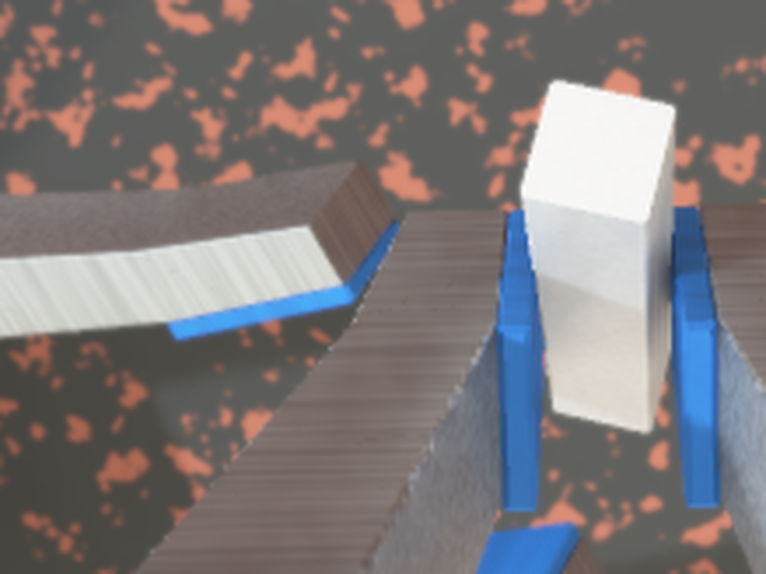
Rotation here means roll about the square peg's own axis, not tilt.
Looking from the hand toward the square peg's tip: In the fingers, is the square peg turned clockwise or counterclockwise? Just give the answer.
clockwise
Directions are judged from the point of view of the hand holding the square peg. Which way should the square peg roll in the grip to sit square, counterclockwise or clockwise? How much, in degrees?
counterclockwise, 15.0°
